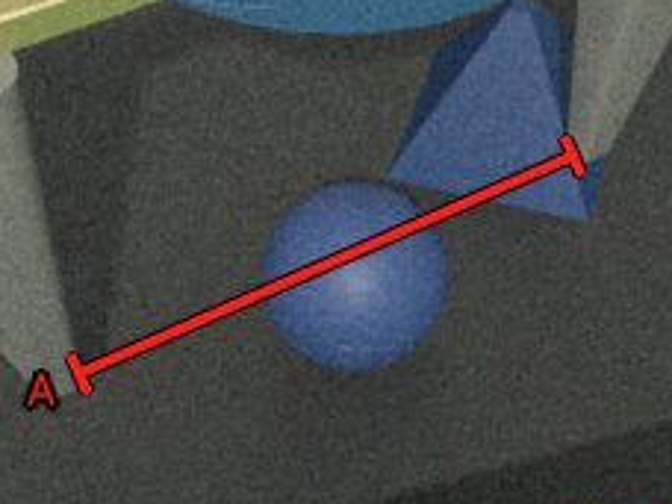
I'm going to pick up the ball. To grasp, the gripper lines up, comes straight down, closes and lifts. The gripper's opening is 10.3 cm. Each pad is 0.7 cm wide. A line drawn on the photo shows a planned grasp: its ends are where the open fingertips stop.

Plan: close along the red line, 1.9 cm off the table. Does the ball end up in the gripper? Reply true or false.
true
